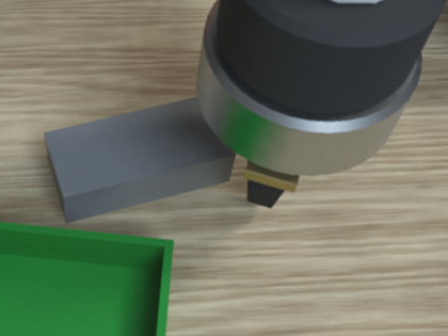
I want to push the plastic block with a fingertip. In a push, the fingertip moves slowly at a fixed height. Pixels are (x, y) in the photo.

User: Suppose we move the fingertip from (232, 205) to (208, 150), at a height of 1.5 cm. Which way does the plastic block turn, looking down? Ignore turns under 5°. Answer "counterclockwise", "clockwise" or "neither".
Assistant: counterclockwise
